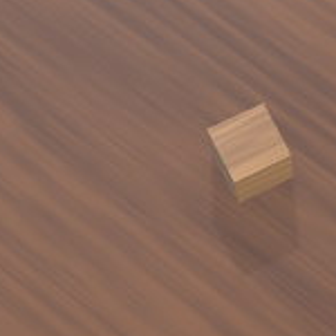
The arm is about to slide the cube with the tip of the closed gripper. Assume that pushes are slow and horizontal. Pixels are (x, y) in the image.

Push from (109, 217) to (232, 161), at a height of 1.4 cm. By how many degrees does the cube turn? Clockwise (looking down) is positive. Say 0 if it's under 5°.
0
